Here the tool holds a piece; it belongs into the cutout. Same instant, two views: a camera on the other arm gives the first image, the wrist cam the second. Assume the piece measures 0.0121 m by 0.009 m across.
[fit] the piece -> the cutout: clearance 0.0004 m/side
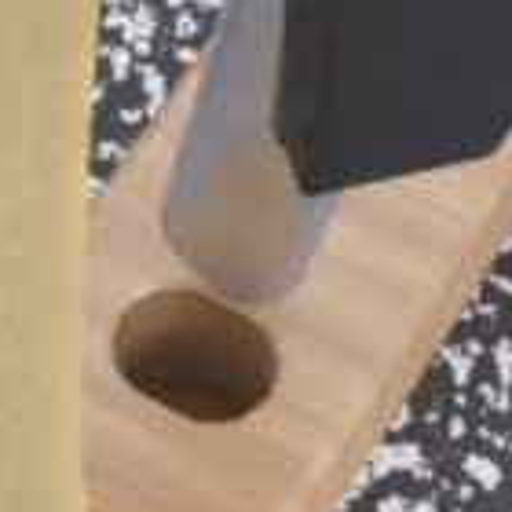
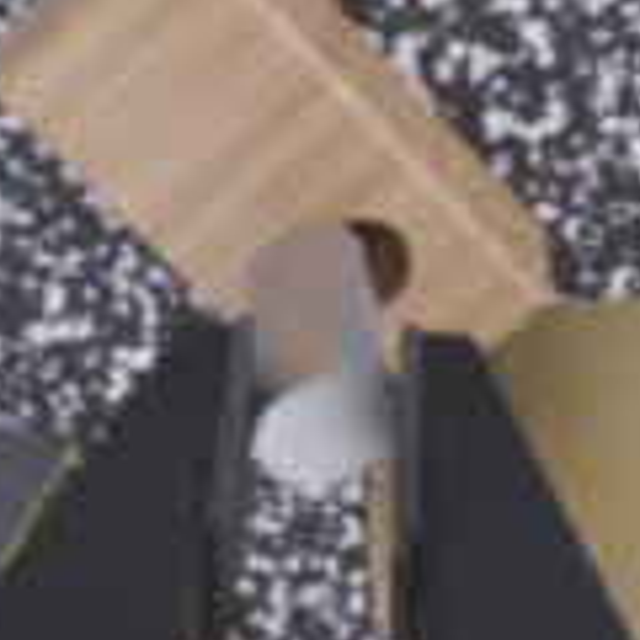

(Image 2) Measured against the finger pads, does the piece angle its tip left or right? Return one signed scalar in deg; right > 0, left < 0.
-6
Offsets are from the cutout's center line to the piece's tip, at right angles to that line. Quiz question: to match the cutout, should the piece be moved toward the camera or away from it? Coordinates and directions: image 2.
Away from it
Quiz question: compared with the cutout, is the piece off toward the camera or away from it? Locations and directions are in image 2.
Toward it
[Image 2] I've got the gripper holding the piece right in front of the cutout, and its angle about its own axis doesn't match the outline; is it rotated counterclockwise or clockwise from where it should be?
It's rotated 13° clockwise from where it should be.
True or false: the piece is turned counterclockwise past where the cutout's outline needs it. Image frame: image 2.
False
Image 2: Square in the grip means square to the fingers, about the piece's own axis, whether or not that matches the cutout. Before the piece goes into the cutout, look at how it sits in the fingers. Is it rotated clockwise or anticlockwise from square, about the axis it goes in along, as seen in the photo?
It's rotated anticlockwise from square.
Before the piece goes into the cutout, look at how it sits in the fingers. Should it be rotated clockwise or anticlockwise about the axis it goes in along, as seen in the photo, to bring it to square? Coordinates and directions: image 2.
It should be rotated clockwise.
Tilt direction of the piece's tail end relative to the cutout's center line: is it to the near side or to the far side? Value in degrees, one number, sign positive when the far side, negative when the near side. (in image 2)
-6
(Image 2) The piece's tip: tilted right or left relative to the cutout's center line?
left
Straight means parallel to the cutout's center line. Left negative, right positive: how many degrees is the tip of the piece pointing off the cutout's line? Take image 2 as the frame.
-6°
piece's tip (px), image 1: (235, 234)
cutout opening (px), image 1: (194, 351)
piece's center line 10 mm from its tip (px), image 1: (263, 163)
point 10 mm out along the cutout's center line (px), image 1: (200, 281)
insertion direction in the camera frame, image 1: [0.00, 0.35, 0.94]
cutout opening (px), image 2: (351, 274)
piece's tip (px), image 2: (303, 271)
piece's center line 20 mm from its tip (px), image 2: (316, 355)
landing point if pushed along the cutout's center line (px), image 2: (306, 236)
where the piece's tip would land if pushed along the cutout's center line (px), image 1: (229, 287)
